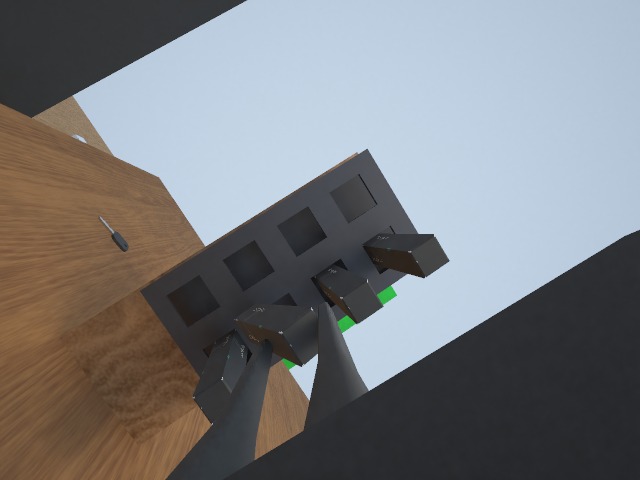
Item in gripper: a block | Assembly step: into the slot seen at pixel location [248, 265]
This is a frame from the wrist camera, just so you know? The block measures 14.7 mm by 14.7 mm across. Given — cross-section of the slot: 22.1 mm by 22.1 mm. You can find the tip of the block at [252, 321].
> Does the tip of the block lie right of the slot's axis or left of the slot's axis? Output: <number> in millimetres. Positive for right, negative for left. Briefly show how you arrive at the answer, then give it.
Tip at [252, 321], slot at [248, 265]
Gap along the axis ≈ 10.8 mm
Pushed straight in, it lands at [252, 317]
Its miss has a component of 3.4 px right
Scale that way ≈ 1.72 px/mm
Offset = 3.4 / 1.72 = 2.0 mm
Answer: 2.0
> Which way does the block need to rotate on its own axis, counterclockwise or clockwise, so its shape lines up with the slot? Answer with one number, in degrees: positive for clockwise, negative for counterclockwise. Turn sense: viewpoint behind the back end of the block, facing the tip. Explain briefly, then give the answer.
Across its tip, its midline runs from [242, 329] to [261, 314]
Matched to the slot, that would run from [242, 329] to [261, 314]
So it's rolled about 0°
Answer: 0
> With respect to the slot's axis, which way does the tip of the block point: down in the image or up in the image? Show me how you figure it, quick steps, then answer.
Tip at [252, 321]
50 mm back along its center line: [276, 328]
If it were straight, that would be at [249, 348]
The difference has a component of 17.7 px up in the image
At about 2.27 px/mm, that's 17.7 / 2.27 = 7.8 mm
Its back end leans asin(7.8 / 50) = 9° that way, so its tip points down in the image
Answer: Down
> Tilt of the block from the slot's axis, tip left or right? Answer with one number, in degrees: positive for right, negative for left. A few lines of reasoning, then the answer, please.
Tip at [252, 321]
50 mm back along its center line: [276, 328]
If it were straight, that would be at [249, 348]
The difference has a component of 27.4 px right
At about 2.31 px/mm, that's 27.4 / 2.31 = 11.9 mm
Its back end leans asin(11.9 / 50) = 14° that way, so its tip points left
Answer: -14
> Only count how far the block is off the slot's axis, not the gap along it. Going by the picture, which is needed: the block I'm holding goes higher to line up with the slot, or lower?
higher
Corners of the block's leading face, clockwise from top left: [235, 319], [255, 305], [267, 324], [248, 338]
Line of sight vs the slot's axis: 5 degrees
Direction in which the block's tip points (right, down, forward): [-0.38, 0.14, 0.91]
